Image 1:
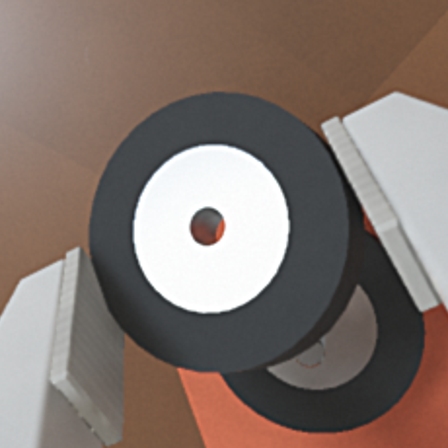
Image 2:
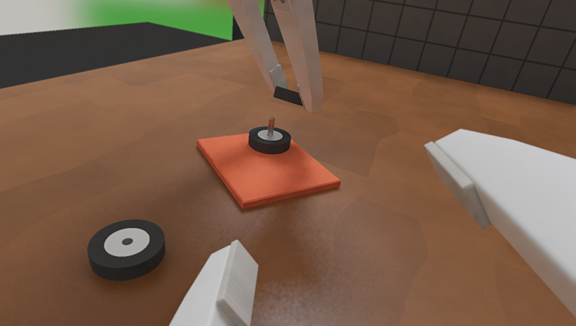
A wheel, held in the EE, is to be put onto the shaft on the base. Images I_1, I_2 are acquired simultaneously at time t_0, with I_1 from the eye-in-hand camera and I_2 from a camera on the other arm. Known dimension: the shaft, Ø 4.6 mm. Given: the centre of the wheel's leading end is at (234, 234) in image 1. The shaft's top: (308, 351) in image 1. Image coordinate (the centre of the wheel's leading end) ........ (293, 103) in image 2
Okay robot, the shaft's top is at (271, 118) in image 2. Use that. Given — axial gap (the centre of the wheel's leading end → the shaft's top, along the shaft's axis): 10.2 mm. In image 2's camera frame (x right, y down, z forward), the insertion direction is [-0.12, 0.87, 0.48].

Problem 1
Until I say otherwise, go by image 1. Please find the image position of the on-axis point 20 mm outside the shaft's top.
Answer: (304, 399)
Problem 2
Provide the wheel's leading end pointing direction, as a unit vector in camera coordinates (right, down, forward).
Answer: [0.50, 0.24, 0.83]
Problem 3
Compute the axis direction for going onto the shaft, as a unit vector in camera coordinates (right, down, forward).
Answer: [0.26, 0.01, 0.96]
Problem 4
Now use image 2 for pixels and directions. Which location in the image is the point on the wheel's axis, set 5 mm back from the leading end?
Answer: (295, 97)
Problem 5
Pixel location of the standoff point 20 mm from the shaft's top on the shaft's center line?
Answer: (274, 93)
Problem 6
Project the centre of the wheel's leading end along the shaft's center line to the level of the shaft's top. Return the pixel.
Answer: (291, 114)
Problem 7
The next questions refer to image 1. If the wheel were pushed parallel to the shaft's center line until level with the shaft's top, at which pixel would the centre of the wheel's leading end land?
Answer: (242, 225)
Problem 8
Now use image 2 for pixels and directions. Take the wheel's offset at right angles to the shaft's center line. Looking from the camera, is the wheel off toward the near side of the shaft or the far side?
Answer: Far side
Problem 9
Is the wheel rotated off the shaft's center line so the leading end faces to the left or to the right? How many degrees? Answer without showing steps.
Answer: 10° left
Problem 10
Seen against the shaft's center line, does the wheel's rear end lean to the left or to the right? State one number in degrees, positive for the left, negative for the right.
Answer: -10
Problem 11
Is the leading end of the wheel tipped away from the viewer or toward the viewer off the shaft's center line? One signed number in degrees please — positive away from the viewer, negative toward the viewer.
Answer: -18
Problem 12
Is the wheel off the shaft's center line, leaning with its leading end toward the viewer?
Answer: Yes
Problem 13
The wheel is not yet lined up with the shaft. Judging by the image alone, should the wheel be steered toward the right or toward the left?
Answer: Toward the left
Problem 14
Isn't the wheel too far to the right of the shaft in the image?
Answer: Yes
